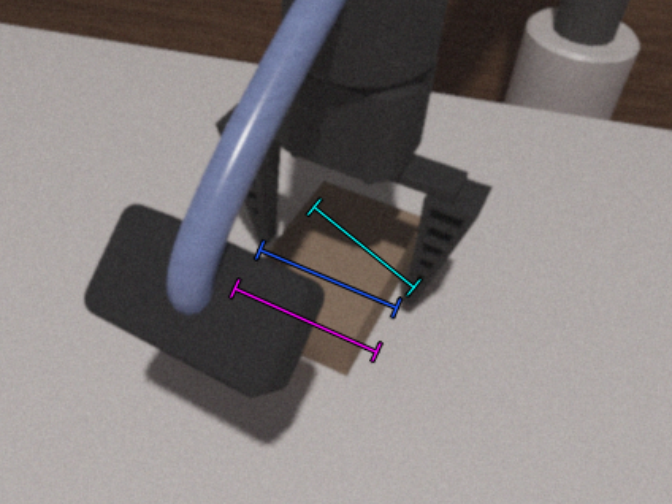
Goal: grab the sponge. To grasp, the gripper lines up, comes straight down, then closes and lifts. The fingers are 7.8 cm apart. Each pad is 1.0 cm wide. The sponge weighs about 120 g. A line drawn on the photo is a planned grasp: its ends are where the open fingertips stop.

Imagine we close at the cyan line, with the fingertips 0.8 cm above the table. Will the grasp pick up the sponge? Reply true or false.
true
